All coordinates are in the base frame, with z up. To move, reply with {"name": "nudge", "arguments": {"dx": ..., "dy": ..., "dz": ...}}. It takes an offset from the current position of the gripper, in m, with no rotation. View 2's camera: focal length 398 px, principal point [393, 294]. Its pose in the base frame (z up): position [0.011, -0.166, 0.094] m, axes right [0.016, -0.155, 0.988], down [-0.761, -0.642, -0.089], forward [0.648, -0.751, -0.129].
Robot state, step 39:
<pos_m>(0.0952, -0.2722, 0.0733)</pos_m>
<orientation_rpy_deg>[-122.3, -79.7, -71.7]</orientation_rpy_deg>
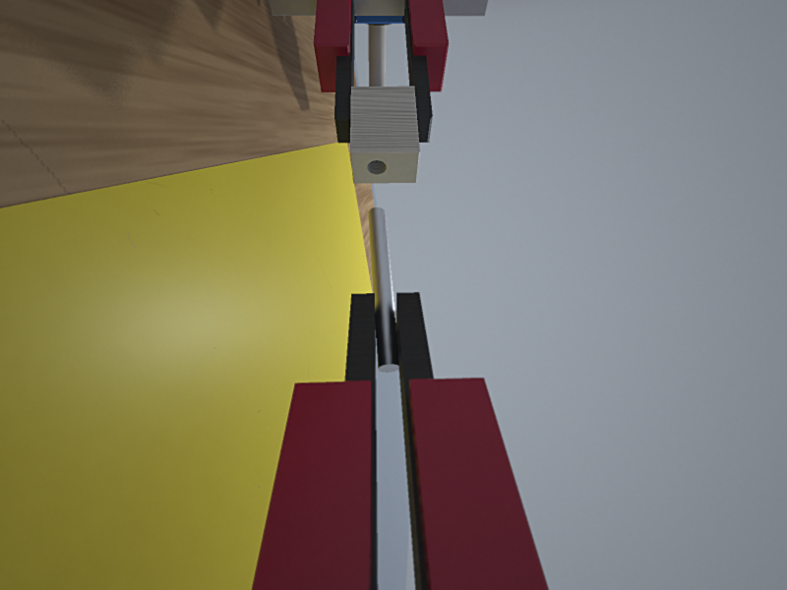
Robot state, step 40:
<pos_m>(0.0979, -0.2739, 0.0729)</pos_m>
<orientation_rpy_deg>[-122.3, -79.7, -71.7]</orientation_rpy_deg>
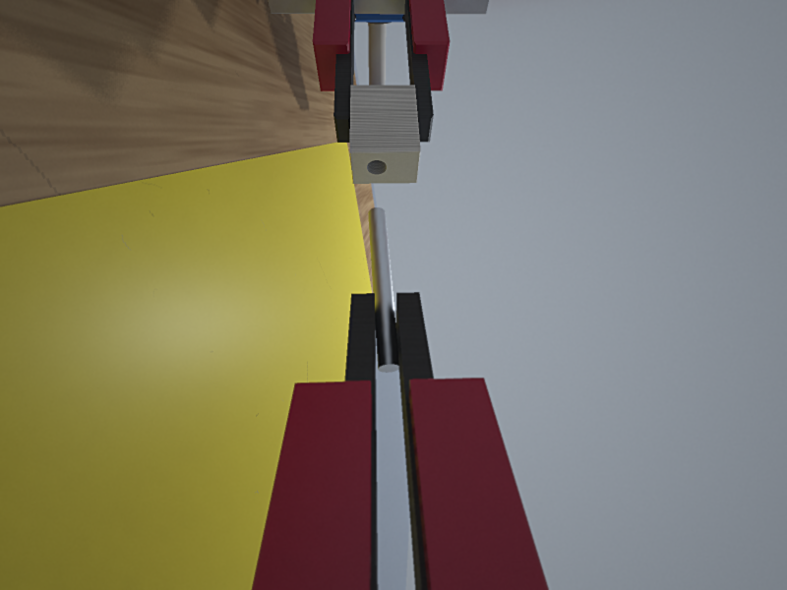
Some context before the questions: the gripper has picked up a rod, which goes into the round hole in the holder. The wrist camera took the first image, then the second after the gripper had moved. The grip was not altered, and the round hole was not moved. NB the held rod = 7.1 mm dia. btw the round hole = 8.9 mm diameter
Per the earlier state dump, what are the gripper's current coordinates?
(0.0979, -0.2739, 0.0729)
